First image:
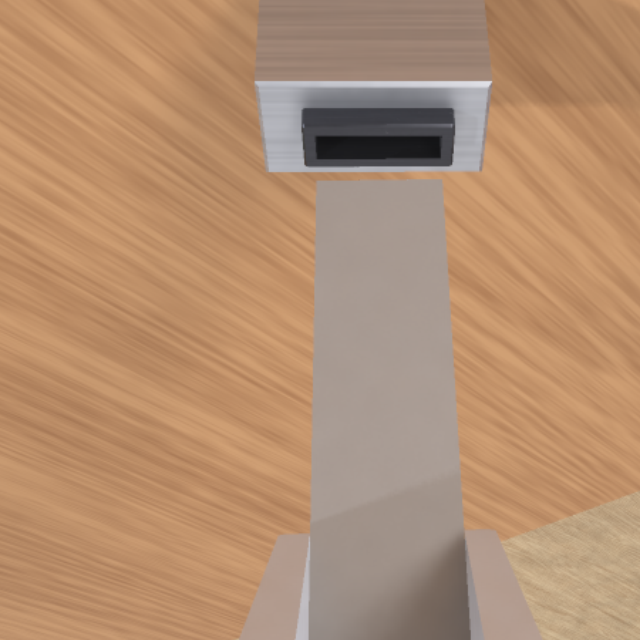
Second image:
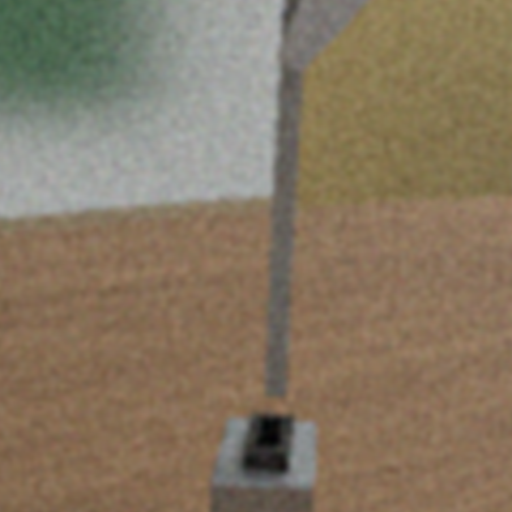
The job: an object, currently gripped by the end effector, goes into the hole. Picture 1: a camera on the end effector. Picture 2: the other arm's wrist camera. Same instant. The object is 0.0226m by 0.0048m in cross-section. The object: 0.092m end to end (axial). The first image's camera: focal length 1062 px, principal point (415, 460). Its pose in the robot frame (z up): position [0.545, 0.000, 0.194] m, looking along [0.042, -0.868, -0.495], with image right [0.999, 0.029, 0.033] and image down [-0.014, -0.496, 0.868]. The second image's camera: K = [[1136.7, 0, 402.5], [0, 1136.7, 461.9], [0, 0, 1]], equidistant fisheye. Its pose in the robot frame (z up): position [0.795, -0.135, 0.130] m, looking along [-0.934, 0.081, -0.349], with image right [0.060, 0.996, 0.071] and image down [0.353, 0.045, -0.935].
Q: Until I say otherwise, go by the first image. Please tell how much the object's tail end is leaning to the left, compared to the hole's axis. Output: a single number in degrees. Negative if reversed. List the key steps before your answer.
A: Tip at (379, 188)
50 mm back along its center line: (384, 422)
If it were straight, that would be at (384, 422)
The difference has a component of 0.0 px to the left
At about 6.31 px/mm, that's 0.0 / 6.31 = 0.0 mm
Its tail end leans asin(0.0 / 50) = 0° that way
Final answer: 0

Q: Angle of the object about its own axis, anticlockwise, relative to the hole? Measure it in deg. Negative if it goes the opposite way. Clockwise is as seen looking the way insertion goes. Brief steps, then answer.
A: Across its tip, its midline runs from (317, 189) to (441, 187)
Matched to the hole, that would run from (317, 189) to (441, 188)
So it's rolled about 1° anticlockwise
Final answer: 1

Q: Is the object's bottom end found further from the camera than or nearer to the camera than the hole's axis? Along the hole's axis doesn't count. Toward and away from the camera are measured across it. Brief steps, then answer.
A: The first image: tip at (379, 188), hole at (378, 147)
The second image: tip at (276, 382), hole at (269, 431)
Let g be the gap along the axis, d the offset away from the first image's camera, and s the offset to the right in the first image
s ≈ 0.0 mm
In the first image it looks 7.2 mm out along the axis: 0.69 g + 0.72 d = 7.2
In the second image it looks 1.3 mm across the axis (right is positive): -1.0 d - 0.02 s = 1.3
Solving: g = 11.8 mm, d = -1.3 mm
Final answer: Nearer

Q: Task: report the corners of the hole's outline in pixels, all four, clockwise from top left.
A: (314, 135), (442, 135), (440, 158), (316, 159)

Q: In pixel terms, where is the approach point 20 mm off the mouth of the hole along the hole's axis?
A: (380, 228)

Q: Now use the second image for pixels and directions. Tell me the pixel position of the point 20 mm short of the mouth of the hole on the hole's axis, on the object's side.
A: (272, 347)

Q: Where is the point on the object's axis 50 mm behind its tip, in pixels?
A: (286, 162)

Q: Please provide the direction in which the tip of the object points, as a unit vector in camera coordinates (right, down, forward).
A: [-0.07, 0.93, 0.35]

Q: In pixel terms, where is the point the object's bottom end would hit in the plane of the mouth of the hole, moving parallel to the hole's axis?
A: (274, 431)

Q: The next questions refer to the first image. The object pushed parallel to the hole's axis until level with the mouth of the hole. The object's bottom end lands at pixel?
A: (378, 142)
